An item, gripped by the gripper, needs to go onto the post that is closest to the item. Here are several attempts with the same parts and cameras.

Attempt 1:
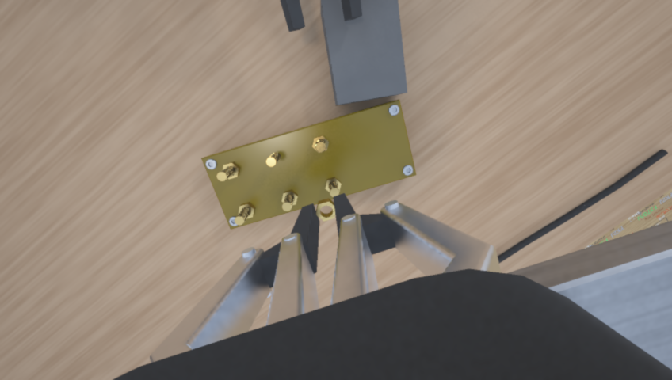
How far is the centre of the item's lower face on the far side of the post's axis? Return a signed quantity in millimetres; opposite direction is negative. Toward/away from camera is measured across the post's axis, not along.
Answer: 0
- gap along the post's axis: 26 mm

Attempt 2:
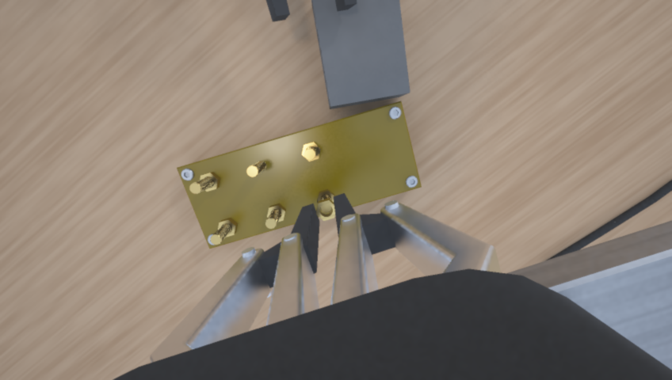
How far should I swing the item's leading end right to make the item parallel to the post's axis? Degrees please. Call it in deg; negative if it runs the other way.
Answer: 0.0
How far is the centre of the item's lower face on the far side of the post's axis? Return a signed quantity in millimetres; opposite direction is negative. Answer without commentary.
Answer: 0
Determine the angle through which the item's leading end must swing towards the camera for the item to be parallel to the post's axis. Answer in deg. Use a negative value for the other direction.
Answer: 0.0
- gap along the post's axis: 1 mm

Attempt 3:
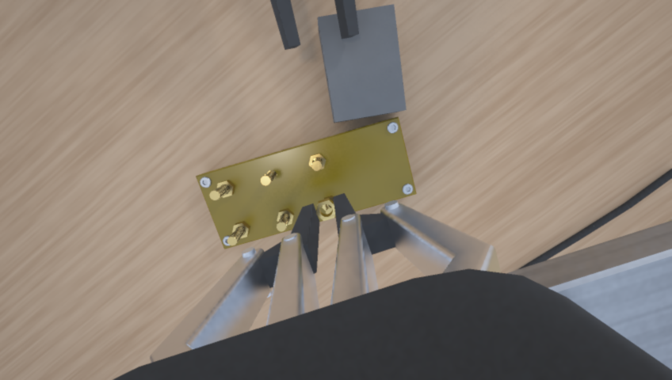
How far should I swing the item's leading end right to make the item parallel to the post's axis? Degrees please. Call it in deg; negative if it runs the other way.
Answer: 0.0
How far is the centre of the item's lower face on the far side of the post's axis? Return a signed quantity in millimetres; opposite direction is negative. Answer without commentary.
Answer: -8
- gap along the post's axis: 18 mm

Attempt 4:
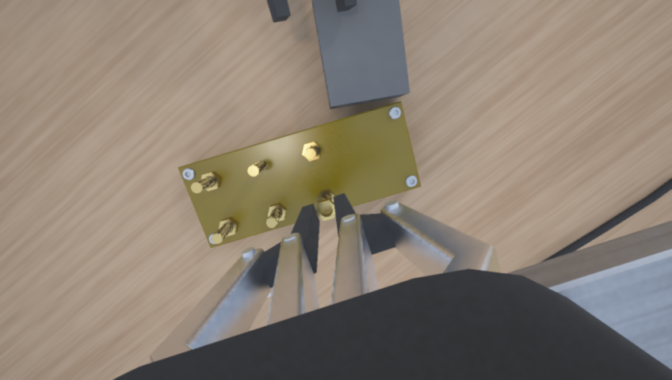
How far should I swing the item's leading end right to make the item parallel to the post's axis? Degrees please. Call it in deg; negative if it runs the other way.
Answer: 0.0
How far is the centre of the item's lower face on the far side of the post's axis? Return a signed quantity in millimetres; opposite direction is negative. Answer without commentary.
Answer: 0
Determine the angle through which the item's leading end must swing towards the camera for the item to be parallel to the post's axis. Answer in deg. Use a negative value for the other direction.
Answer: 0.0
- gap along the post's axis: 2 mm
